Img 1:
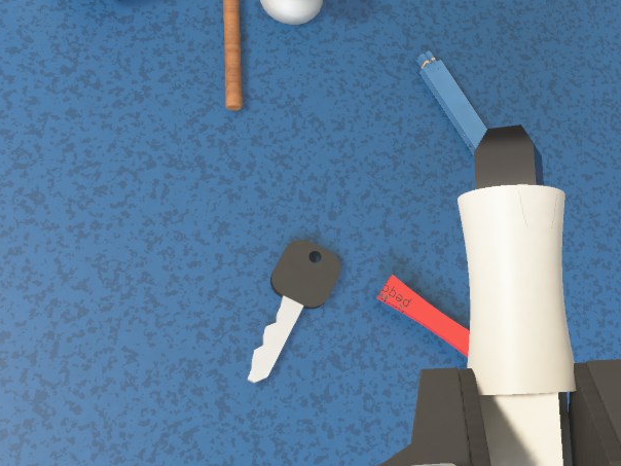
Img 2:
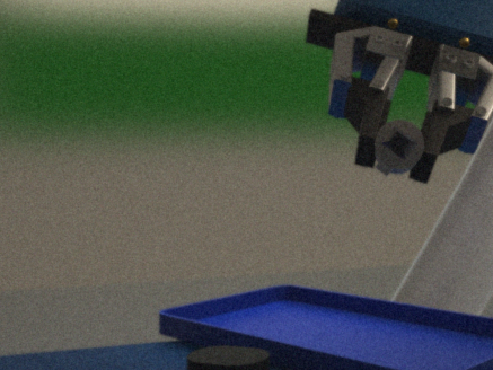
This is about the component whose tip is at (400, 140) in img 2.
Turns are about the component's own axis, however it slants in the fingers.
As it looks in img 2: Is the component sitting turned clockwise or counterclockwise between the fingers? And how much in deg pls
21° clockwise
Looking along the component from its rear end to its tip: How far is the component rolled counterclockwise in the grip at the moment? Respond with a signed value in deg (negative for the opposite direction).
21
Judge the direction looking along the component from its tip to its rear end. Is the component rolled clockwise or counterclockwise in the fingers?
clockwise
